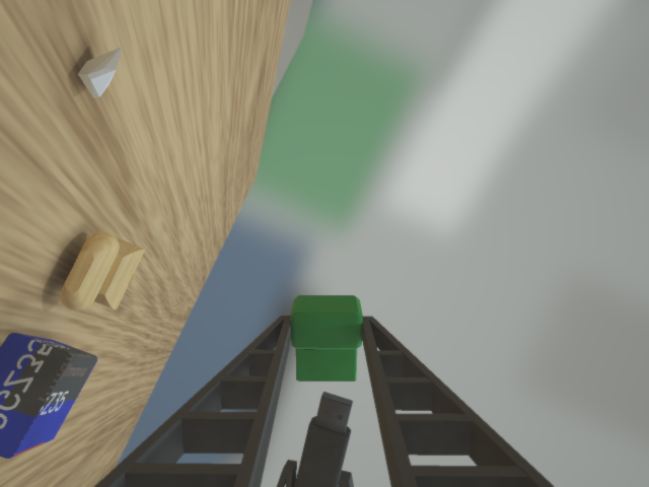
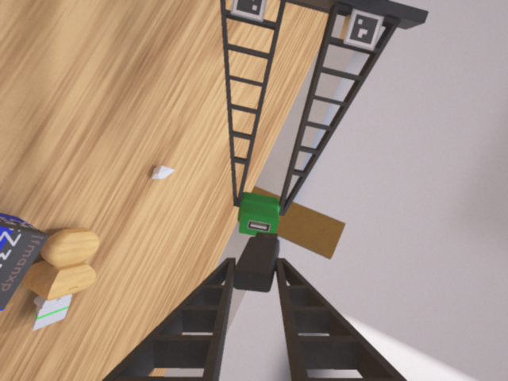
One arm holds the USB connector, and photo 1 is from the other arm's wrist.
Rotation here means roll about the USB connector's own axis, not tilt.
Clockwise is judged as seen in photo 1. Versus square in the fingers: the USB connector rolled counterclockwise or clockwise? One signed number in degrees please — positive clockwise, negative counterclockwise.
-1

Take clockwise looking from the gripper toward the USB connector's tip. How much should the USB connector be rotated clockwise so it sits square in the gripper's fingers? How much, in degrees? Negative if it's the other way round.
-1
